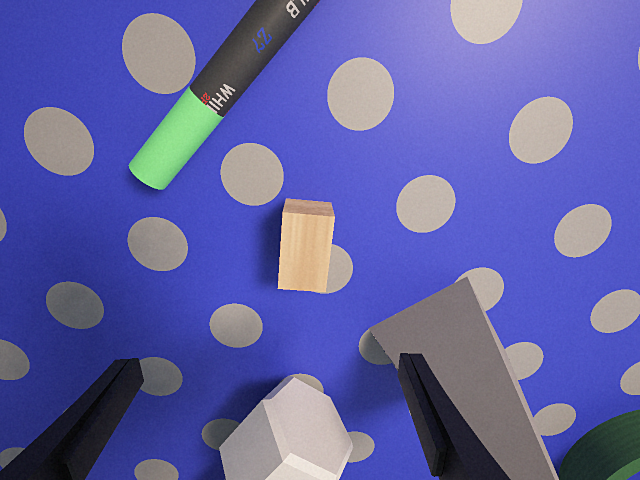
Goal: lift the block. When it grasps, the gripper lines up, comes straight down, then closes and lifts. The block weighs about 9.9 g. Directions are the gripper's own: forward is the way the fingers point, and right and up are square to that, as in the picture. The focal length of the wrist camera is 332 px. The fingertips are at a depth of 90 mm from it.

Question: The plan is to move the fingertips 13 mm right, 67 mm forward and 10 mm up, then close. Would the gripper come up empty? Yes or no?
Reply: No

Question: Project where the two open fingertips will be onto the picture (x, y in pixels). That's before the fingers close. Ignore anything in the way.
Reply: (238, 241) and (391, 240)

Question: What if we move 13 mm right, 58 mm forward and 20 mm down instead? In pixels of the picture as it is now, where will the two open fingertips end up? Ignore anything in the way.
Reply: (240, 309) and (390, 307)

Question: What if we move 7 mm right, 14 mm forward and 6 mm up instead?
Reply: (184, 318) and (411, 314)

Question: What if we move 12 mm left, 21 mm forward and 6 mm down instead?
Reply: (137, 340) and (345, 336)

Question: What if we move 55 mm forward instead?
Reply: (202, 274) and (365, 272)
